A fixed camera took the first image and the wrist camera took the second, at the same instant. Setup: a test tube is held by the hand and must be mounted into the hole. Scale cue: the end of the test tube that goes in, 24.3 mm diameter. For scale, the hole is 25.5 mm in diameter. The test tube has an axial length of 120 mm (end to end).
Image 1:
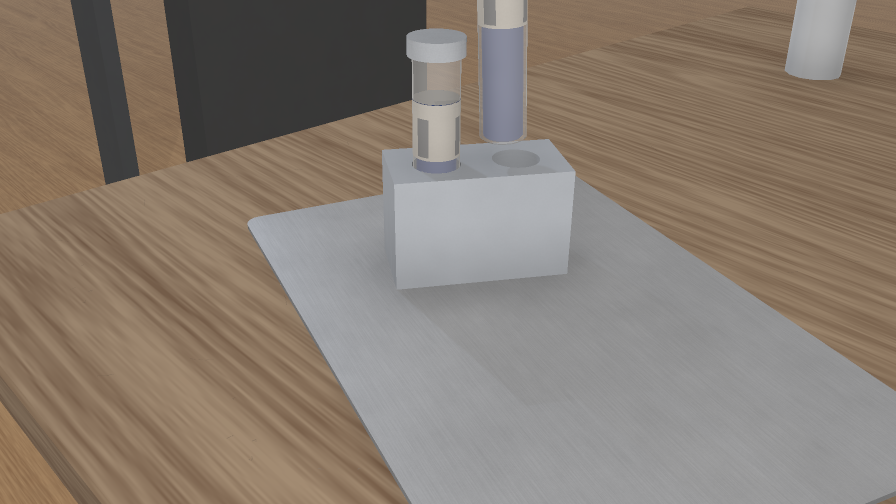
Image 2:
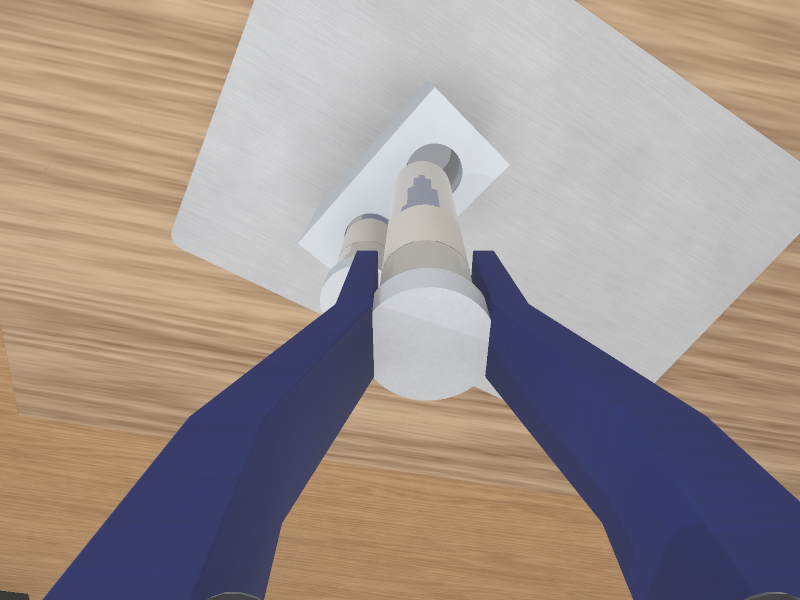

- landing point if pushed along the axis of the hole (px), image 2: [420, 182]
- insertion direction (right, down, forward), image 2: [0.00, -0.45, 0.89]
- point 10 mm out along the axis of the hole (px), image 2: [435, 178]
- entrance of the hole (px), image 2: [433, 172]

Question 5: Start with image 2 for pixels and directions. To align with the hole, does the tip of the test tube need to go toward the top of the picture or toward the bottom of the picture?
up
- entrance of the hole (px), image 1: [515, 158]
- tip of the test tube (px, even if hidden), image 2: [421, 189]
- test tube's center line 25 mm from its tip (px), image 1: [502, 90]

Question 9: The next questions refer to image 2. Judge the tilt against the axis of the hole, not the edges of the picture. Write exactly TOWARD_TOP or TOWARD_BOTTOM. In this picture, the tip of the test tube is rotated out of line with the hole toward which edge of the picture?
TOWARD_TOP

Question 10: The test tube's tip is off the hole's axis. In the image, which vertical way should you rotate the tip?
Down
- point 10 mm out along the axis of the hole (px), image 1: [516, 140]

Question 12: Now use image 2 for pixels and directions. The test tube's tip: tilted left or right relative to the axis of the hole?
right

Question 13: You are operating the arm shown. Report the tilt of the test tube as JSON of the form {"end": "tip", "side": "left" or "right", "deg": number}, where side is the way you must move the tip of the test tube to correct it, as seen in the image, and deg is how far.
{"end": "tip", "side": "left", "deg": 2}
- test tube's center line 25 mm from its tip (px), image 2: [422, 207]
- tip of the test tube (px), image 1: [503, 137]
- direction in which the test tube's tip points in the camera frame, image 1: [0.04, 0.88, 0.48]

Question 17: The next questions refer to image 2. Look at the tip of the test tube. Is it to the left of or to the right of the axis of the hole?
left
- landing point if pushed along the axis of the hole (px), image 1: [502, 158]

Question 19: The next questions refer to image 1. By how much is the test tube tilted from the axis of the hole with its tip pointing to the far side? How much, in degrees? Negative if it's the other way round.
1

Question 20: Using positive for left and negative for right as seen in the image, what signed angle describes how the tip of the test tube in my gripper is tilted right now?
-2°

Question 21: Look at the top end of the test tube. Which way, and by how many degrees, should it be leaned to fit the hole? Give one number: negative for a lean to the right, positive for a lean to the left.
-2°
